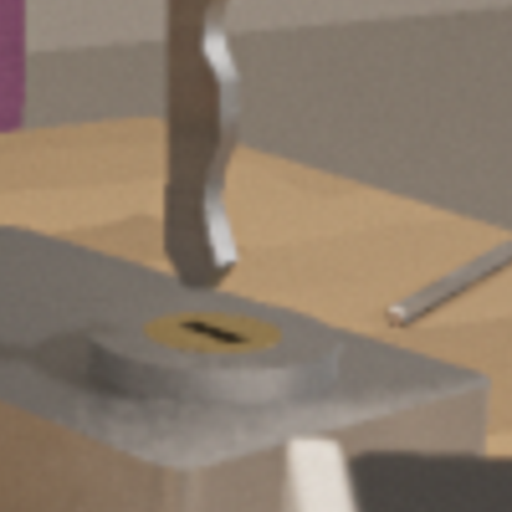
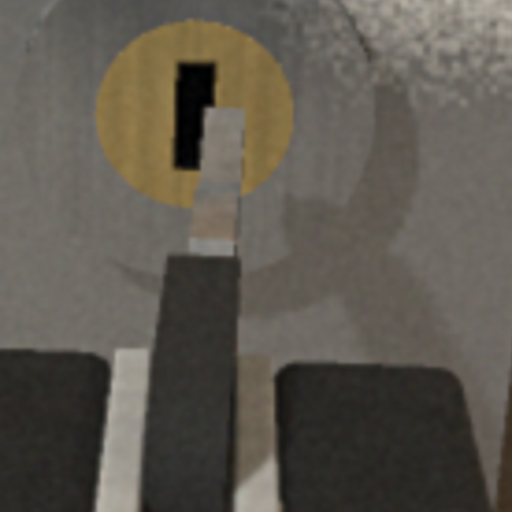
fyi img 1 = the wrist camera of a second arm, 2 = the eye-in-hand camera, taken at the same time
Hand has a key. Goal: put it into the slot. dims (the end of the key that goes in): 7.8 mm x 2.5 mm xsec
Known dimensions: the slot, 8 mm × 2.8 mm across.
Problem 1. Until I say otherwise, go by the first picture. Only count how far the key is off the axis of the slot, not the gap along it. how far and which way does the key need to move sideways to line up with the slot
1.3 mm right
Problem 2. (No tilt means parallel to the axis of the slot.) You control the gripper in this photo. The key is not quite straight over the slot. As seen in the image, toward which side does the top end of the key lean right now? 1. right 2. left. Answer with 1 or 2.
2
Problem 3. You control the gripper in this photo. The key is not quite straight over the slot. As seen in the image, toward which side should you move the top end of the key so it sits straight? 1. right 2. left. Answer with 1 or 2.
1
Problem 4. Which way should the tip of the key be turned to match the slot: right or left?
Left
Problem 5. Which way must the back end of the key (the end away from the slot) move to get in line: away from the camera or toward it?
Toward it
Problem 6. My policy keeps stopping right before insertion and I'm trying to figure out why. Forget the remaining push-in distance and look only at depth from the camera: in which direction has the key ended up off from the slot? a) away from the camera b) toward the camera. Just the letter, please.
b
